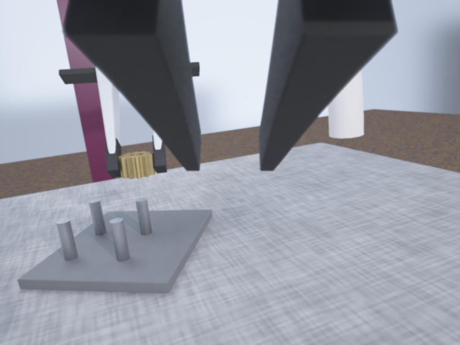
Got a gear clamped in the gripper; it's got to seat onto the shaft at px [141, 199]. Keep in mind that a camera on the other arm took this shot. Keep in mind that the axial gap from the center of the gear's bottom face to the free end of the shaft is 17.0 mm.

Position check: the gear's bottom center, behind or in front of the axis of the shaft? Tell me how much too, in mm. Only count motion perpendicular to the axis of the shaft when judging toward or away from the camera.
Unclear from this view: somewhere between 13 mm behind and 25 mm behind. A closer look or another angle would help.
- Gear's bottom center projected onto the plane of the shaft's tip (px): (142, 193)

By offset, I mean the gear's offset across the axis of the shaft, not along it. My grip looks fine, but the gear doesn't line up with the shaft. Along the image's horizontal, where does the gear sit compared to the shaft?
To the right of it.

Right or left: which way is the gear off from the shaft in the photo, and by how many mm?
Right, 1 mm

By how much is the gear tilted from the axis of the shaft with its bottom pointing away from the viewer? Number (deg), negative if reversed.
-1
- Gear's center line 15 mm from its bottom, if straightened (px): (136, 157)
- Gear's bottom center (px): (138, 174)
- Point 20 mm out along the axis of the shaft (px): (137, 175)
